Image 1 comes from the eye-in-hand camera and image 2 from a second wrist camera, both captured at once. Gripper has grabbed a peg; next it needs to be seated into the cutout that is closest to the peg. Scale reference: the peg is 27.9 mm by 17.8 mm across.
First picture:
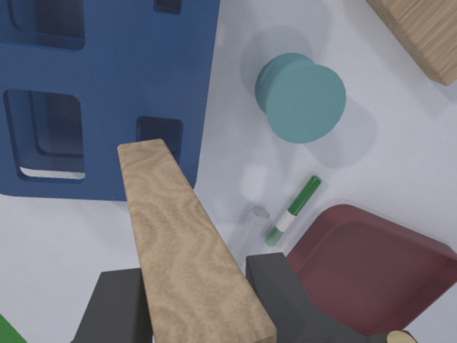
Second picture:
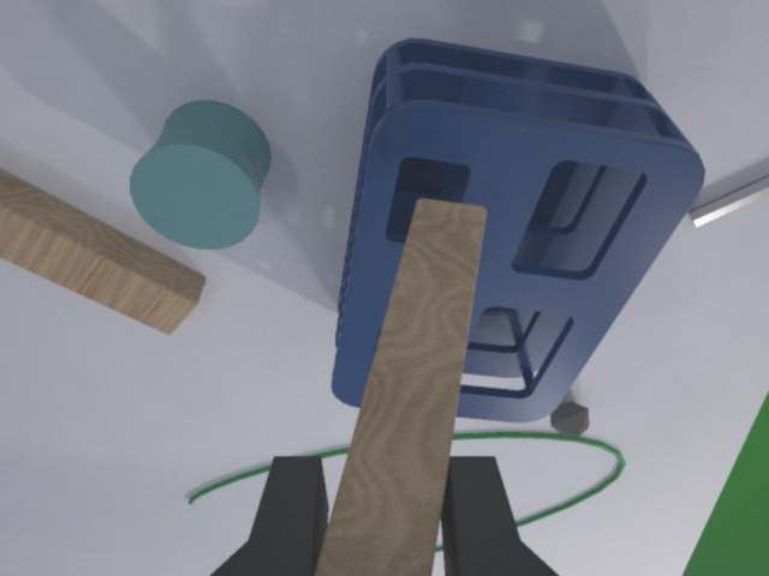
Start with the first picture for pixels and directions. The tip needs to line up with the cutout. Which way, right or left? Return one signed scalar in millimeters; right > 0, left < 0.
5
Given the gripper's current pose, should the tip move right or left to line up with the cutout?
Right
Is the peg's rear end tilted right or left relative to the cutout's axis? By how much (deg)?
11° right
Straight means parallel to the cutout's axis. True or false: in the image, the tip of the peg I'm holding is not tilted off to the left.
False
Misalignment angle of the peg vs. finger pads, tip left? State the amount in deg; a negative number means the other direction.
12
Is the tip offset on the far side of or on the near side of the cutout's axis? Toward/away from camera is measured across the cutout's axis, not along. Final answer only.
Far side
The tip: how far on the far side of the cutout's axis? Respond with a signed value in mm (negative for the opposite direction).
3
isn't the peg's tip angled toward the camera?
no
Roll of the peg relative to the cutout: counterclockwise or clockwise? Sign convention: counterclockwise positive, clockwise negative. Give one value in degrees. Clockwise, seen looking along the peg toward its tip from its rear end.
9
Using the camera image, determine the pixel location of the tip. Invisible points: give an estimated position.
(145, 173)
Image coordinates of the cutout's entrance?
(158, 149)
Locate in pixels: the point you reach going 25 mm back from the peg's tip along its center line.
(155, 201)
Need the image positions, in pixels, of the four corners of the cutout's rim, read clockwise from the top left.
(136, 115), (184, 119), (178, 179), (134, 176)
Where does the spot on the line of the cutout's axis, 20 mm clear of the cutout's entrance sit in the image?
(156, 171)
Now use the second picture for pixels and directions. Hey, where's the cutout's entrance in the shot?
(426, 205)
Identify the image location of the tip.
(448, 239)
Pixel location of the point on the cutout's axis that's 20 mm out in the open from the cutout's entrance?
(430, 248)
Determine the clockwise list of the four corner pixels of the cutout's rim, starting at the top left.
(401, 155), (473, 165), (447, 248), (383, 240)
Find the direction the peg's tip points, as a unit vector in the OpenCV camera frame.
[0.22, -0.75, 0.63]
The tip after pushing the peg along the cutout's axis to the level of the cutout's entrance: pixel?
(443, 201)
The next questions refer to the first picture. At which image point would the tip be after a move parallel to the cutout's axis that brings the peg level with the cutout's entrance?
(148, 152)
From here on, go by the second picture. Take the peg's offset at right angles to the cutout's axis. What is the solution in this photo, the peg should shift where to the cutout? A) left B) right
A
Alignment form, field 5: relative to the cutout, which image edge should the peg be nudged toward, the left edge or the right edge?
Left edge
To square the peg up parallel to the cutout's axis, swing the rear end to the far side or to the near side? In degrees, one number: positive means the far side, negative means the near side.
-4
